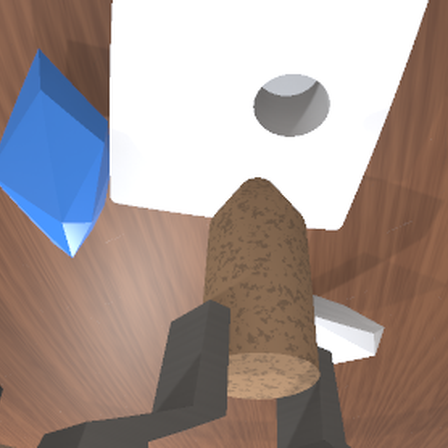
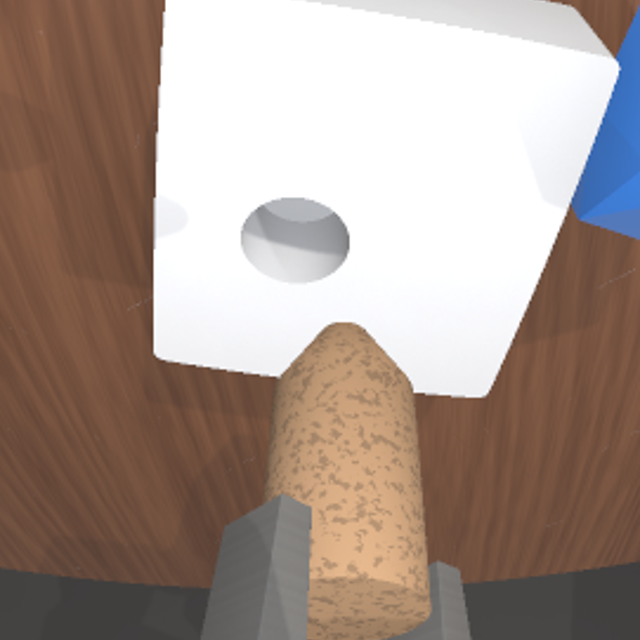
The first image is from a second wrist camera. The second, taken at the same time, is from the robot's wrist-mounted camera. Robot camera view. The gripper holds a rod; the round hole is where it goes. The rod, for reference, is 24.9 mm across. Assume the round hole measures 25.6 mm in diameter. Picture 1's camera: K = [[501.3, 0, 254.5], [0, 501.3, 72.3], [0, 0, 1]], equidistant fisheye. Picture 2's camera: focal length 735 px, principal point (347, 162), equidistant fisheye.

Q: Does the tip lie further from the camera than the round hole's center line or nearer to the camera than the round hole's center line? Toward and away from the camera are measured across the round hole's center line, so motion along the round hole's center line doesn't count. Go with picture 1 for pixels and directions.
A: Further
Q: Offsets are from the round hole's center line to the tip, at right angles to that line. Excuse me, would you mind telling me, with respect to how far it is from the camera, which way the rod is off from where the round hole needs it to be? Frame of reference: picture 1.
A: Too far from the camera
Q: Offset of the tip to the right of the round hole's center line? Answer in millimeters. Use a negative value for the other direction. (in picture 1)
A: -12
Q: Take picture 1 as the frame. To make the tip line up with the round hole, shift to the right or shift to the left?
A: Right
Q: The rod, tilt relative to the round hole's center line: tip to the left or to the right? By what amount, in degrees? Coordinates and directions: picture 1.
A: 0°
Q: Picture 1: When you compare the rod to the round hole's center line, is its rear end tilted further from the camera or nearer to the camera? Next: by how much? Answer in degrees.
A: 0°
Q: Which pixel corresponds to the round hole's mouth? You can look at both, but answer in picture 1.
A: (291, 106)
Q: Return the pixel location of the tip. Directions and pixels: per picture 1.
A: (257, 190)
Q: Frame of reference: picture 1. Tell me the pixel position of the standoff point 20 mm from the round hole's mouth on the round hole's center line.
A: (296, 145)
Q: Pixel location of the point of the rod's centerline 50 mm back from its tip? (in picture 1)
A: (258, 352)
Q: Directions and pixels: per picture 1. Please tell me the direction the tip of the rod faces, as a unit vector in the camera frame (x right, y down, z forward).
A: [0.00, -0.52, 0.85]
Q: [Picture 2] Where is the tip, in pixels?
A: (343, 340)
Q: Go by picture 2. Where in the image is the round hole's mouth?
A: (295, 242)
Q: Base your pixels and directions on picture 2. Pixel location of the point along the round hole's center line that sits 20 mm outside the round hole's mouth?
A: (289, 300)
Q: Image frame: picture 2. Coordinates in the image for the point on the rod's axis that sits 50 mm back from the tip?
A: (342, 575)
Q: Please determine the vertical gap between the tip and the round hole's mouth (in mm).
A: 35 mm
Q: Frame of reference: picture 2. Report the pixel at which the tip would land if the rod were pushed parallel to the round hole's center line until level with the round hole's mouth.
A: (344, 230)
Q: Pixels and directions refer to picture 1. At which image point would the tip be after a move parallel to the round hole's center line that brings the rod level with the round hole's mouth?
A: (256, 115)
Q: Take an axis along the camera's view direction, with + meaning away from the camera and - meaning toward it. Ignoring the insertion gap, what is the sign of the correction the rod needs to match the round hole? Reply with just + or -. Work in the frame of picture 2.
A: +
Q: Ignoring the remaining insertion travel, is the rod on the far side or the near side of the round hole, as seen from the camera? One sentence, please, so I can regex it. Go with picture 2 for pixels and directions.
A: It is on the near side.
